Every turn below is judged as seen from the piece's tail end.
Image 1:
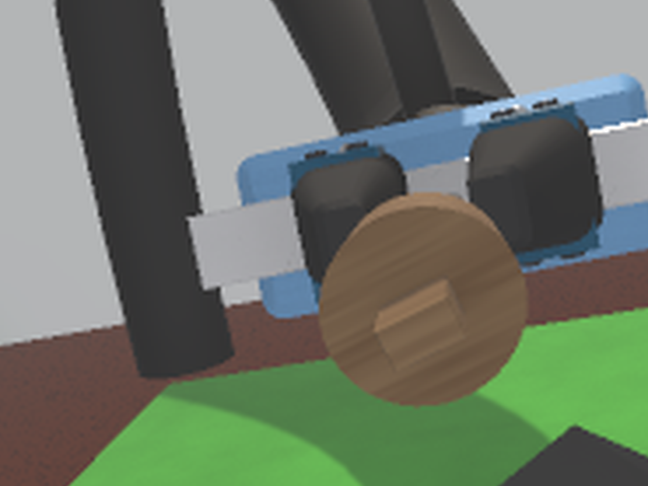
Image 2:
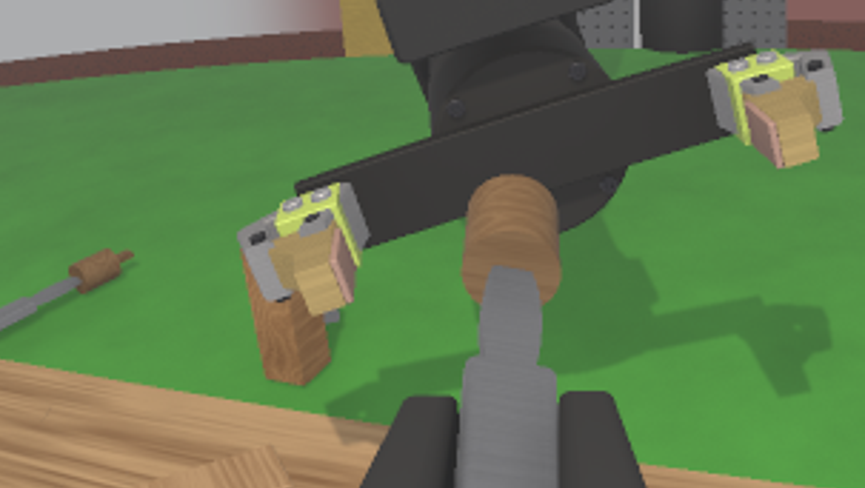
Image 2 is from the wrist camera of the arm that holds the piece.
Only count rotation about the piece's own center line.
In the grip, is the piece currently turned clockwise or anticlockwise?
Clockwise

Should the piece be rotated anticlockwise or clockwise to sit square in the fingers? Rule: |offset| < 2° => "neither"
Anticlockwise
